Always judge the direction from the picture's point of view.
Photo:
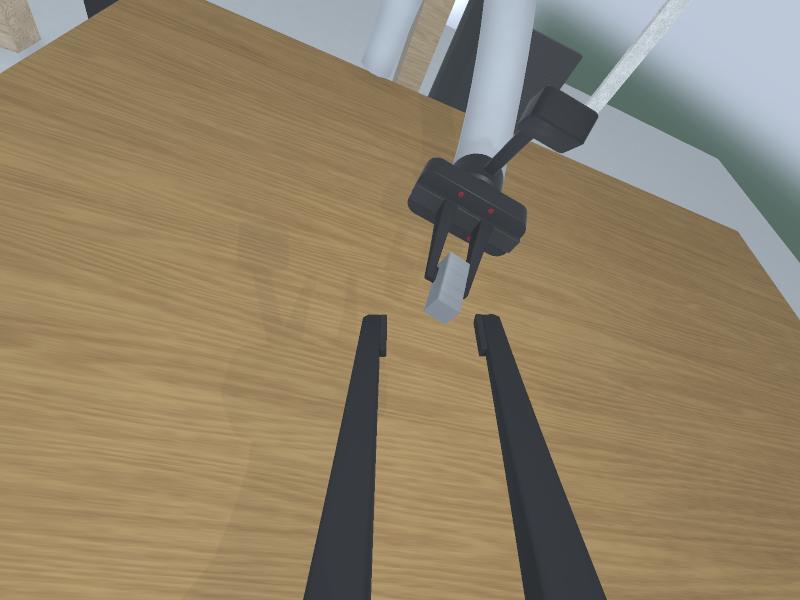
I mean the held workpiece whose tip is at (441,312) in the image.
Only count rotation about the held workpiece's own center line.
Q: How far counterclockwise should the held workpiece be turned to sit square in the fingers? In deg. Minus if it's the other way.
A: 6.0
